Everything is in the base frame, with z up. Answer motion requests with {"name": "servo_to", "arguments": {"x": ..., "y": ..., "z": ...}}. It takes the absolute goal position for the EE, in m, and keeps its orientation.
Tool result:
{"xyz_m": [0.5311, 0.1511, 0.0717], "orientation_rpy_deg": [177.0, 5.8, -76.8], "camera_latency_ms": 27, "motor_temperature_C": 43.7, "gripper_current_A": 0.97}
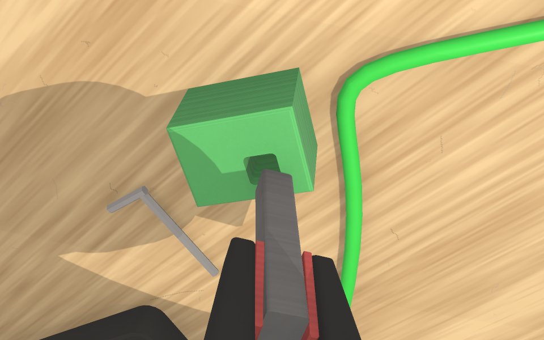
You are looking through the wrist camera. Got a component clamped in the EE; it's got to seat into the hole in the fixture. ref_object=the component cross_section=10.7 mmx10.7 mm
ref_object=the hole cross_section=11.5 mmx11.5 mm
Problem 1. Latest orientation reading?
[177.0, 5.8, -76.8]
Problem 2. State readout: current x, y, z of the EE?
[0.5311, 0.1511, 0.0717]
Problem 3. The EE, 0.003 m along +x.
{"name": "servo_to", "arguments": {"x": 0.5341, "y": 0.1511, "z": 0.0717}}
